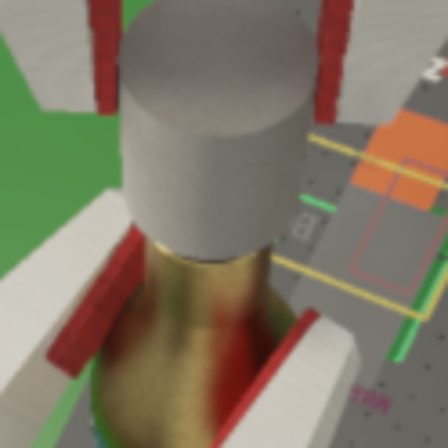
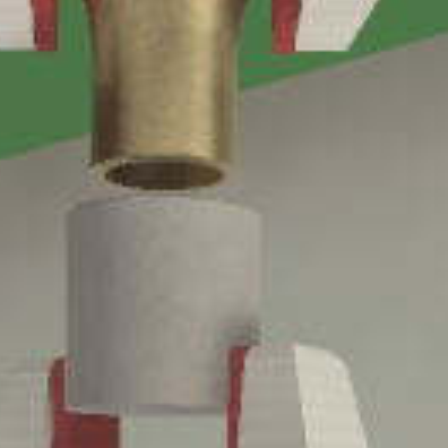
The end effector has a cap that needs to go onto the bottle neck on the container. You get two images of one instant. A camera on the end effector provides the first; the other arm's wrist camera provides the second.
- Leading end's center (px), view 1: (212, 189)
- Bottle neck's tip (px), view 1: (211, 212)
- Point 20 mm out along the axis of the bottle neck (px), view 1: (217, 78)
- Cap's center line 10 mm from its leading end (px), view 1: (215, 123)
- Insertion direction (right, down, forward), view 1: [-0.01, 0.43, 0.90]
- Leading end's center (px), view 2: (163, 215)
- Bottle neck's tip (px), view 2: (163, 176)
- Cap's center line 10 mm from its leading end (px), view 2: (162, 319)
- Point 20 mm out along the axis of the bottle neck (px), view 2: (162, 383)
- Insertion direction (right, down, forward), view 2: [0.01, -1.00, 0.02]
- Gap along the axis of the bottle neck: 4 mm
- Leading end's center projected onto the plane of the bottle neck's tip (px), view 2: (163, 176)
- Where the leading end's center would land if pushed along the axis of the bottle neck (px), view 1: (211, 212)
